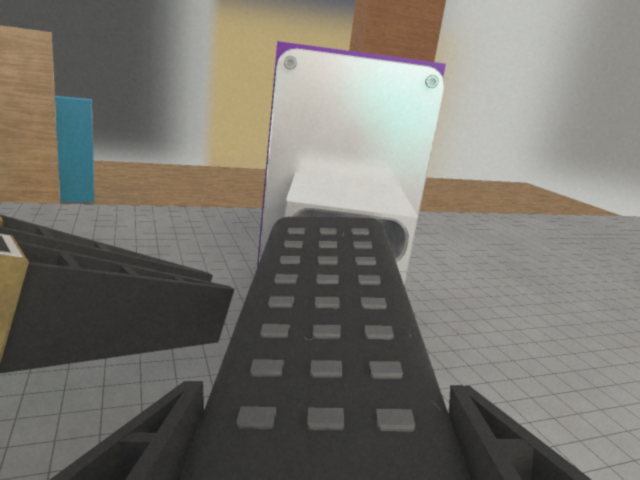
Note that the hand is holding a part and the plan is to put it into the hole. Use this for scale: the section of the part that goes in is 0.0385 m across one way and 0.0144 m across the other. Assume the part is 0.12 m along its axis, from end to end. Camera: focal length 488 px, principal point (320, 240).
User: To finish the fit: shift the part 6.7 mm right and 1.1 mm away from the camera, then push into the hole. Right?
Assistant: No. Roll the part 7° clockwise, as seen from its back end. Then make that move, and push it straight in.
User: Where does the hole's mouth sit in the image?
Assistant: (347, 237)
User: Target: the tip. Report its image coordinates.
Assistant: (328, 236)
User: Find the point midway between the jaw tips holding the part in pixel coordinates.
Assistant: (325, 425)
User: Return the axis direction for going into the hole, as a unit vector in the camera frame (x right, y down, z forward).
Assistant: [0.02, -0.33, 0.94]
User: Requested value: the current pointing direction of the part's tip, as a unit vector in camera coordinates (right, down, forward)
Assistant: [0.02, -0.33, 0.94]
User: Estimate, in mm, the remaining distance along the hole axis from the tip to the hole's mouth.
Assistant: 1.8 mm
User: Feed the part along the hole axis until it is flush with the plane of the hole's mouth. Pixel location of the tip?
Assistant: (328, 235)
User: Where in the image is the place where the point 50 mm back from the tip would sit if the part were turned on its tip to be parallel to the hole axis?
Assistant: (327, 302)
